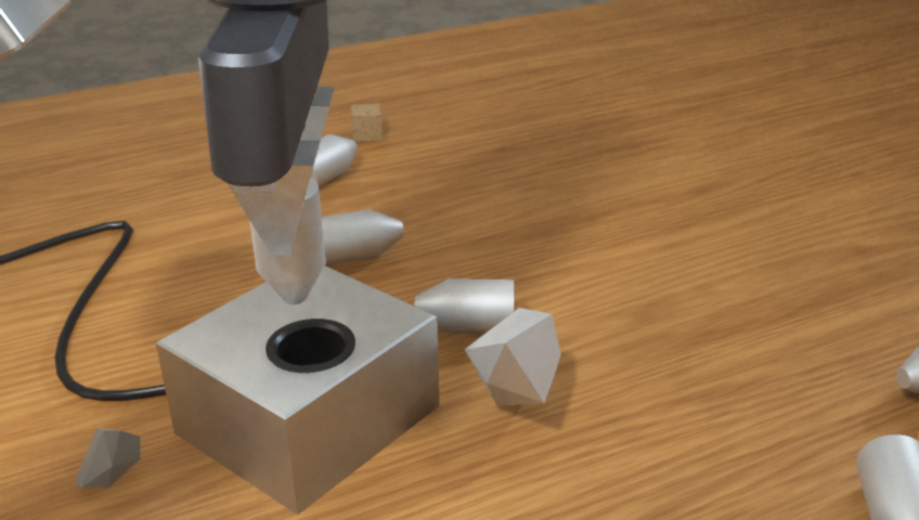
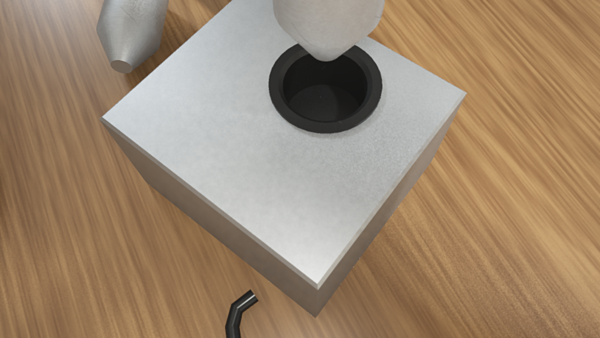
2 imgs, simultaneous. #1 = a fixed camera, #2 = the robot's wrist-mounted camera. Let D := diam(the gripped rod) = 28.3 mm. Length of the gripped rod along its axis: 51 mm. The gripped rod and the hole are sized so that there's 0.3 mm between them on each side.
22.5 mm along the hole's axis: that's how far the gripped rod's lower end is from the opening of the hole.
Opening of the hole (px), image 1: x=310, y=343
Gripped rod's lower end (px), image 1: x=295, y=298
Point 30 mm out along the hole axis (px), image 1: x=304, y=284
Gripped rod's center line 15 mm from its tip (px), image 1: x=291, y=267
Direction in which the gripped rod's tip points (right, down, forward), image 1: [0.02, 0.86, 0.51]
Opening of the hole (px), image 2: x=325, y=82
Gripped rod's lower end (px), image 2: x=325, y=48
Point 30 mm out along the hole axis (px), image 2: x=328, y=17
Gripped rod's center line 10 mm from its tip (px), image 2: x=327, y=23
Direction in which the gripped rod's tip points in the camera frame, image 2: [0.02, 0.44, 0.90]
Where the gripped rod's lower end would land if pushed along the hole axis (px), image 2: x=323, y=93
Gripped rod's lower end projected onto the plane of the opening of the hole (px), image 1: x=300, y=342
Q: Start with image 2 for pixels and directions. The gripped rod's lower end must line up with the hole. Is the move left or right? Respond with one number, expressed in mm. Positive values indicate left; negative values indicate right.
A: 0
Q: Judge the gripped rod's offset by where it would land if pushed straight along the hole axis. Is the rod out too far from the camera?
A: No
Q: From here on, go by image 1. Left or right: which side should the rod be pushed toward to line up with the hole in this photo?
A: right
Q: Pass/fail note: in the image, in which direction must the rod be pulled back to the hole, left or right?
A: Right
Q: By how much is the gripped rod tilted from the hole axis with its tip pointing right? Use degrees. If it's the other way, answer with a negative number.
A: 0
